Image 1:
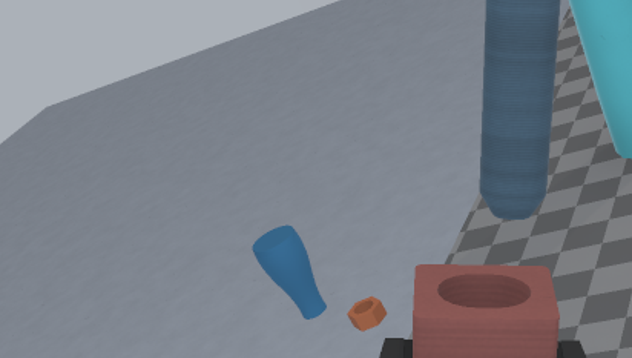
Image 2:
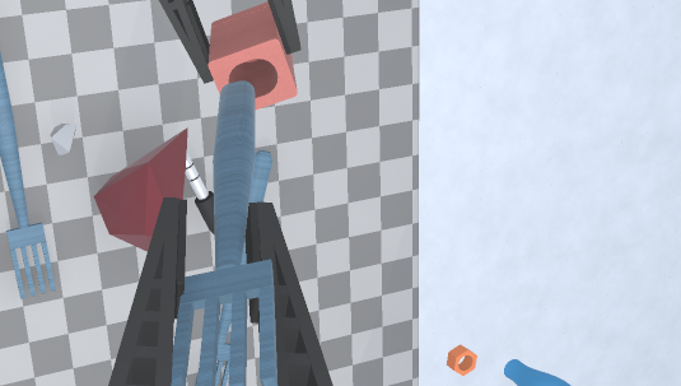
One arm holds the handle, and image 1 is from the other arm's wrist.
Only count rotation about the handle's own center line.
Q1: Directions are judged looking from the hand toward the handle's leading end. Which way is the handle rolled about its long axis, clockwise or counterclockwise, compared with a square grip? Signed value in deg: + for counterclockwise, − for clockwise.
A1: +19
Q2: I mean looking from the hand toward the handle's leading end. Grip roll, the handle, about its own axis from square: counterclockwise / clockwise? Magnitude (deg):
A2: counterclockwise, 19 degrees
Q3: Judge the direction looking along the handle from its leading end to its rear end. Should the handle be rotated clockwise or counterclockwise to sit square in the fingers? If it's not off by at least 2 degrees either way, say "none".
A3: counterclockwise
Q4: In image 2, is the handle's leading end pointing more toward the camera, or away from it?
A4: away
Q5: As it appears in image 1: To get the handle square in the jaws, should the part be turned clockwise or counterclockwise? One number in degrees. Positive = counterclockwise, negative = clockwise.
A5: -19
